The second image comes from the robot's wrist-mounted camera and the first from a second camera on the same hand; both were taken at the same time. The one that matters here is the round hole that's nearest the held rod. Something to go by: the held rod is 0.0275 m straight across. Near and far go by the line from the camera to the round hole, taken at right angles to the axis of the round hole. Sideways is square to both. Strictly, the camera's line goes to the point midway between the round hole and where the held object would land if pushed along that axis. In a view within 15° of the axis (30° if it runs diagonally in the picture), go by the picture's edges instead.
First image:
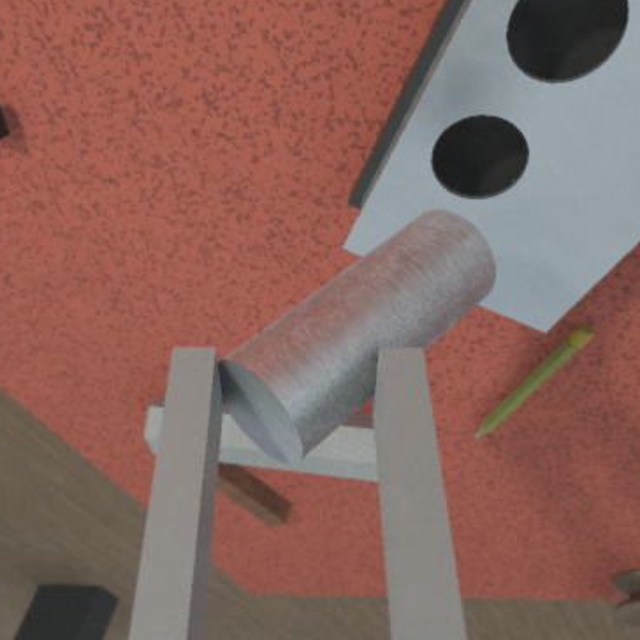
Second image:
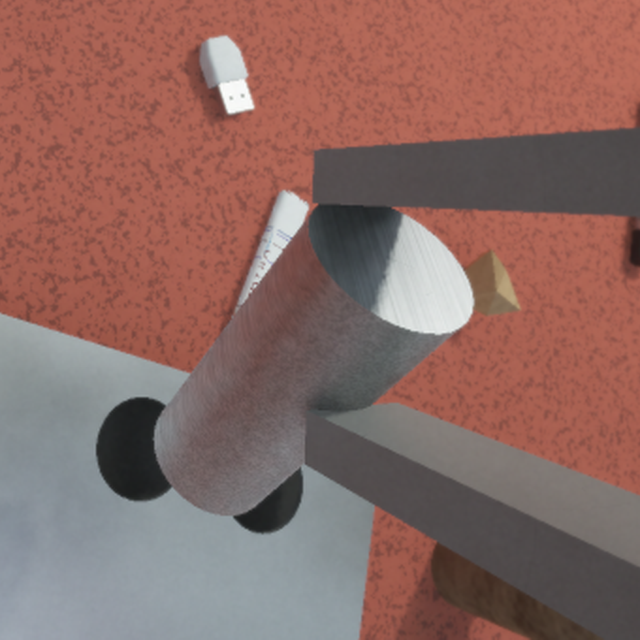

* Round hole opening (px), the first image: [478, 159]
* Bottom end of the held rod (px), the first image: [449, 258]
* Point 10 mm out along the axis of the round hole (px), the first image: [477, 179]
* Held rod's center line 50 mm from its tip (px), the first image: [318, 363]
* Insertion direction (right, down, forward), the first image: [0.22, -0.77, 0.60]
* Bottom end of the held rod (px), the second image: [211, 452]
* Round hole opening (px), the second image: [142, 448]
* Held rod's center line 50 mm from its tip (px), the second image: [326, 328]
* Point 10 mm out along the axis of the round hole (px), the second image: [158, 453]
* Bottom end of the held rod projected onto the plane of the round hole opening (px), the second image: [132, 431]
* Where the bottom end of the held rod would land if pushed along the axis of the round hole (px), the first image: [460, 165]

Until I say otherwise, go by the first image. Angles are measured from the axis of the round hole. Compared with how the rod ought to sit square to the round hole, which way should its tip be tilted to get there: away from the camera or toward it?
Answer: Toward it

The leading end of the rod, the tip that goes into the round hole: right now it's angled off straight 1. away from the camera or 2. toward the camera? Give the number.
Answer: 1

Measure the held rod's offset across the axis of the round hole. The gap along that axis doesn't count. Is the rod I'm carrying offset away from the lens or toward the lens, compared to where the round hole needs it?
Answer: It's offset away from the lens.

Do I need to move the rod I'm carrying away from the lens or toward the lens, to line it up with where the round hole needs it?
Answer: I need to move it toward the lens.
